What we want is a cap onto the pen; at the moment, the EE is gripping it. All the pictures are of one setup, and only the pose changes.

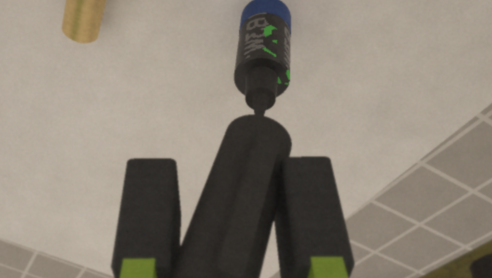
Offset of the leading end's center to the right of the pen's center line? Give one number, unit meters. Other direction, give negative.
0.000

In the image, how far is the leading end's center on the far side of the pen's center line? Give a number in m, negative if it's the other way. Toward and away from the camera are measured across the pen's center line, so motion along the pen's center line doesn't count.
-0.013

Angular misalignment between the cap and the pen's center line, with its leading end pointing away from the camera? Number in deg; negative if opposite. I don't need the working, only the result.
1

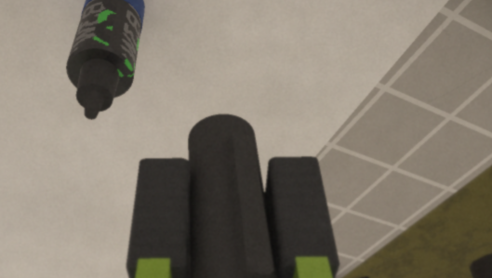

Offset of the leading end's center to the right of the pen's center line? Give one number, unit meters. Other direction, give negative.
0.027

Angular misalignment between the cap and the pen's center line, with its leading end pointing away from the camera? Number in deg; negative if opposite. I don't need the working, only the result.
1

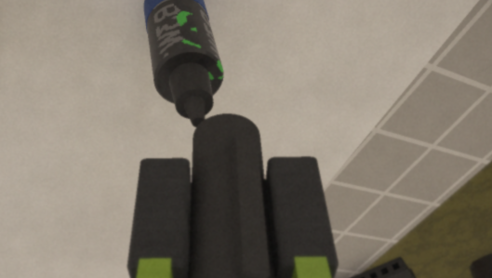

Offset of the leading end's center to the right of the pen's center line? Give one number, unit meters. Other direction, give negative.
0.005

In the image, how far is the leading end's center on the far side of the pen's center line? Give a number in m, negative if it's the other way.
0.004

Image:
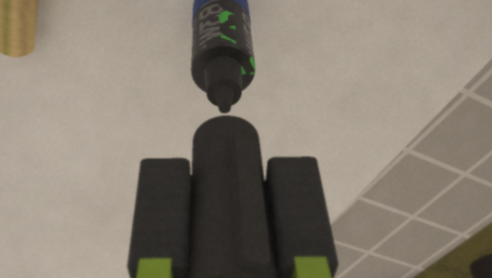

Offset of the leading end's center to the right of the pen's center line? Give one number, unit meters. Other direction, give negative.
0.000

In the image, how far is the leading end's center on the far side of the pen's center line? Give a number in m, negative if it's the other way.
0.000

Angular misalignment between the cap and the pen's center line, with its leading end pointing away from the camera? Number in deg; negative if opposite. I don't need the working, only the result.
3

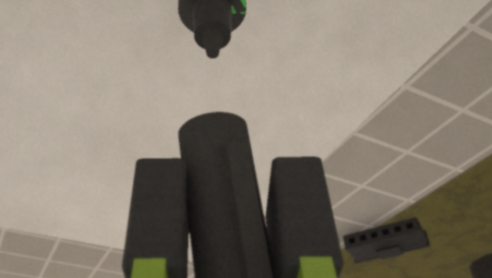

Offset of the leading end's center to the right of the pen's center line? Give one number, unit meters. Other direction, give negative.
0.000

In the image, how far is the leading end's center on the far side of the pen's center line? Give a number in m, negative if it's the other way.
0.005

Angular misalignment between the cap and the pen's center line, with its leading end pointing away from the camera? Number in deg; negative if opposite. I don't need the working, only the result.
-10

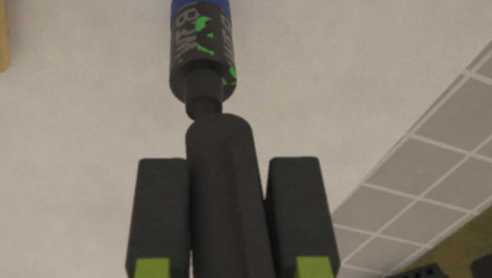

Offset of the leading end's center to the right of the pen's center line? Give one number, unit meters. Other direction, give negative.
0.003

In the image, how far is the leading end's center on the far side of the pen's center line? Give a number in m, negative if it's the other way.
-0.001

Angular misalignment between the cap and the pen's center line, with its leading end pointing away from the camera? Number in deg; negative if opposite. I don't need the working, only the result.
-2

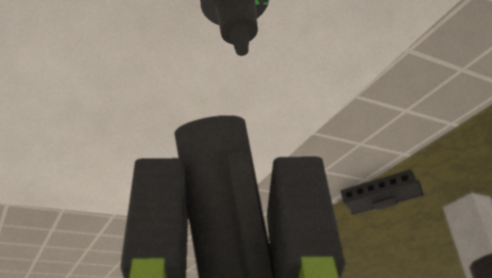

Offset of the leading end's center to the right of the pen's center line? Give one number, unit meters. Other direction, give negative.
-0.008

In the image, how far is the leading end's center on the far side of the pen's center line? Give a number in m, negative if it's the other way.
-0.001

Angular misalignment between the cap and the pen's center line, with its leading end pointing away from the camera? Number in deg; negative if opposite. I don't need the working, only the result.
-19

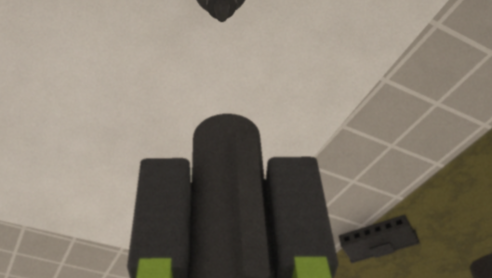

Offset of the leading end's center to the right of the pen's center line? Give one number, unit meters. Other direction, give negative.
0.000

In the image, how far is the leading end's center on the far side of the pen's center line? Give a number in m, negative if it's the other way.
0.000

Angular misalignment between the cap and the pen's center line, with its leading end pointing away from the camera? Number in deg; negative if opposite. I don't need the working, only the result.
0
